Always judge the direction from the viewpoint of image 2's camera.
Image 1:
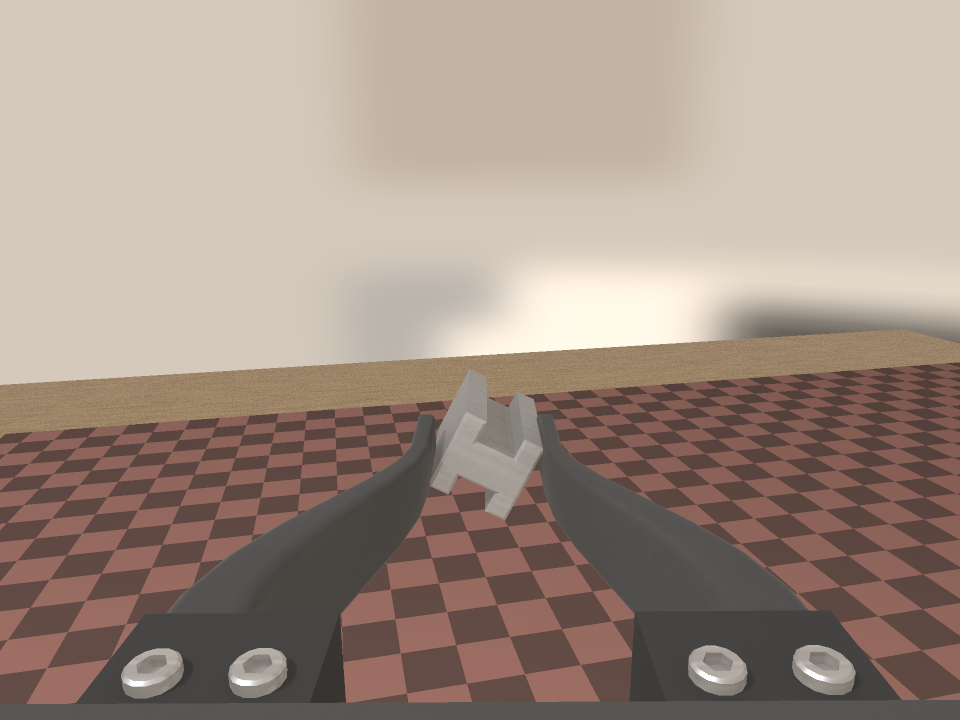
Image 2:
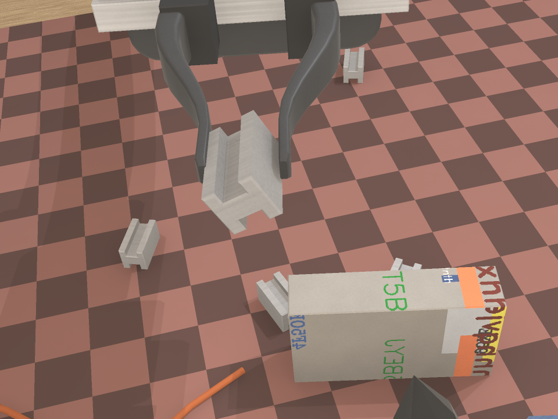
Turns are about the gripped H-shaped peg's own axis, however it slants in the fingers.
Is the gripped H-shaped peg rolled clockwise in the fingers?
No
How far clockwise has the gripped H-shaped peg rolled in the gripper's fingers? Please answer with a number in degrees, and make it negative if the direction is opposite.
-27
